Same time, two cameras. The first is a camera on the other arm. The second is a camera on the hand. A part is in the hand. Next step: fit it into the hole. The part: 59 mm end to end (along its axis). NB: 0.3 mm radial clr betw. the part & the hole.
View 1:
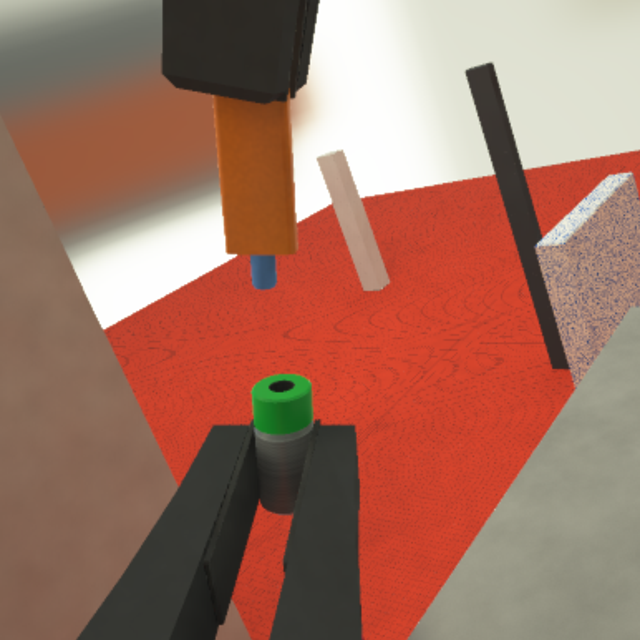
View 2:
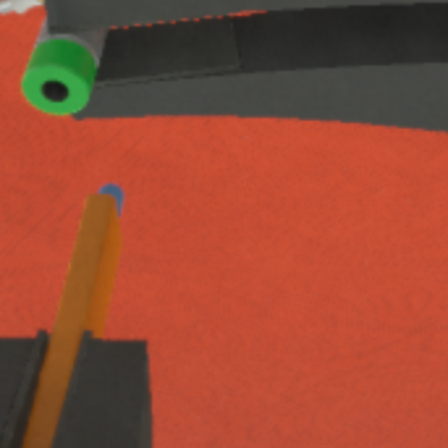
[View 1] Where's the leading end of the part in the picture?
(264, 286)

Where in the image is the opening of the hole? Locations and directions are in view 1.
(281, 386)

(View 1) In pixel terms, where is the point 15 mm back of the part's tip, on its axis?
(258, 189)

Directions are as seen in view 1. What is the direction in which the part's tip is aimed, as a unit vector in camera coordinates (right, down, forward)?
[0.00, 0.96, 0.27]

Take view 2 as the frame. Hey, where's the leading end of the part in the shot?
(112, 191)

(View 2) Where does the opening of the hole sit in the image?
(54, 91)

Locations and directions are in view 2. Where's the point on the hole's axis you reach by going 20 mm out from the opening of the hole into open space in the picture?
(25, 181)

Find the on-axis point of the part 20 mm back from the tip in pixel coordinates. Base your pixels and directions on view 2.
(84, 305)

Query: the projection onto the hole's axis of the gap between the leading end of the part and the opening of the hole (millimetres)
23

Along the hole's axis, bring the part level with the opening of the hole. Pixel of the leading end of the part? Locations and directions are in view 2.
(137, 83)

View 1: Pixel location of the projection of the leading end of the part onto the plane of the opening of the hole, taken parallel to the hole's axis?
(274, 424)

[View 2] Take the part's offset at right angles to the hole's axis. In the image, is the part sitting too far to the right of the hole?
Yes

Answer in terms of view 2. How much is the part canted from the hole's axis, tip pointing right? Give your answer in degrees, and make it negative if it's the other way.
0

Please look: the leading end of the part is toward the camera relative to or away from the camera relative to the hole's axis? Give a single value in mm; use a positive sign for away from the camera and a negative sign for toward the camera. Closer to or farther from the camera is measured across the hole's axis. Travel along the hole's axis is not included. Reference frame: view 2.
-6
